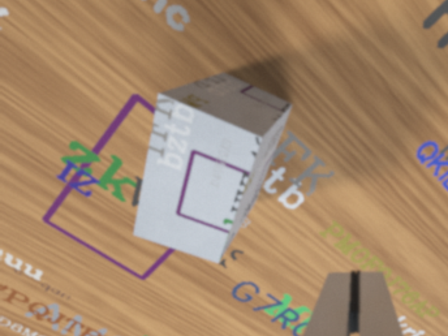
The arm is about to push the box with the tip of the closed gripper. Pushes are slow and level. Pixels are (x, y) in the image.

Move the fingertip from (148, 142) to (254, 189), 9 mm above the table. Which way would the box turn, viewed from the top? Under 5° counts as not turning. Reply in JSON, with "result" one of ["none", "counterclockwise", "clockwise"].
{"result": "counterclockwise"}
